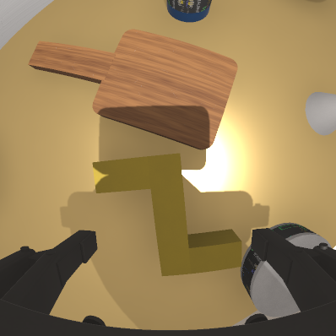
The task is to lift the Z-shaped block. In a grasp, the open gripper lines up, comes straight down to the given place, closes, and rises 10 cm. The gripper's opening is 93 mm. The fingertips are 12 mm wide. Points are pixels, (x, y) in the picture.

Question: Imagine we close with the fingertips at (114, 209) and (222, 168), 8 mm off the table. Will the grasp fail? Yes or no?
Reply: No
